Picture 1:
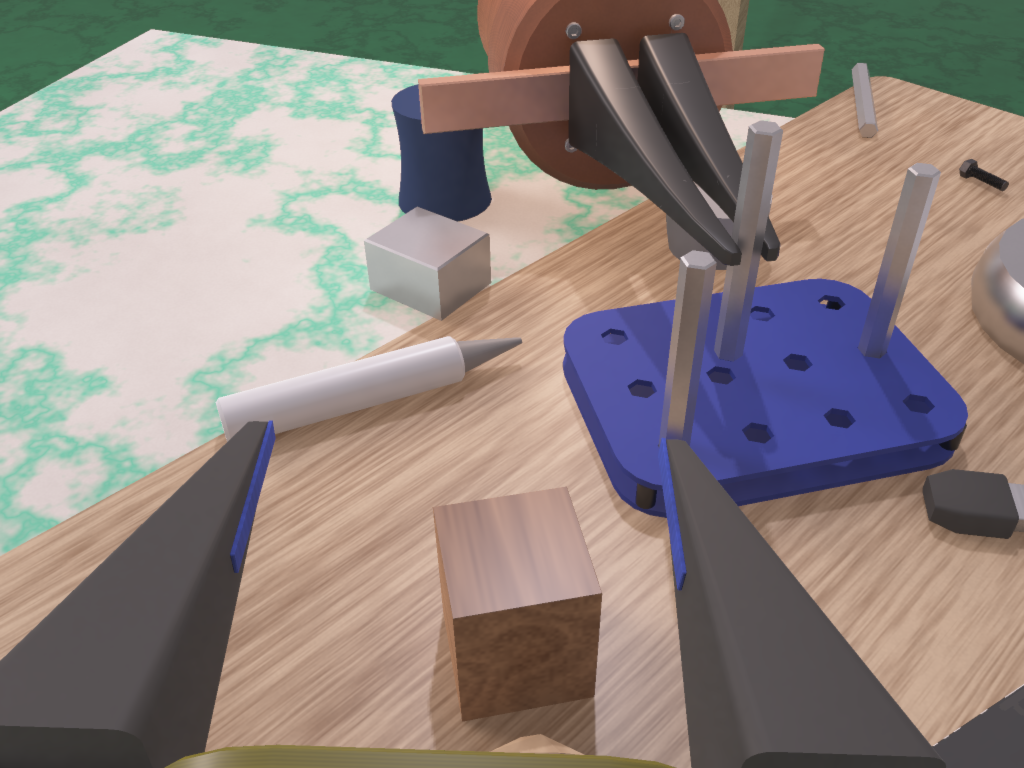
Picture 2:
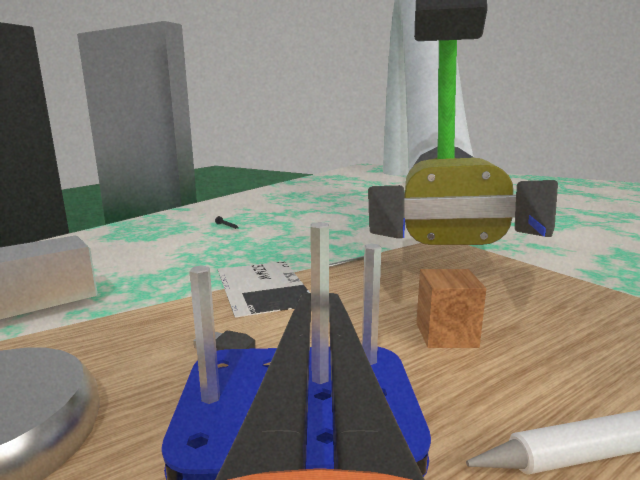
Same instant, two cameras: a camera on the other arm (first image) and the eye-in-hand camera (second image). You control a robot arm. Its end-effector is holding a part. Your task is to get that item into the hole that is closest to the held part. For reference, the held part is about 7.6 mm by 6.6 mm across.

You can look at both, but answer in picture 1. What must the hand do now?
Roll the part 3 degrees anticlockwise, as seen from its rear end. Shift the part 1 mm to the left and 1 mm toward the viewer. Then slide it straight in.
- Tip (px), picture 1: (728, 354)
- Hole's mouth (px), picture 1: (721, 375)
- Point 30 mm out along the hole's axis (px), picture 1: (736, 282)
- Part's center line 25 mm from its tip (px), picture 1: (741, 274)
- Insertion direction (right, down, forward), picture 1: [0.01, 0.76, 0.65]
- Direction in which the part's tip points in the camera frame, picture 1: [0.01, 0.76, 0.65]
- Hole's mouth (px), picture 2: (322, 394)
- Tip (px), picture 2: (320, 379)
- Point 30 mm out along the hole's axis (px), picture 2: (322, 327)
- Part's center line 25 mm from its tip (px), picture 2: (320, 323)
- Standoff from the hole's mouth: 7 mm
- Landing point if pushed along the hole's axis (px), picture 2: (320, 394)
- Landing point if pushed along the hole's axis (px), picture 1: (724, 374)
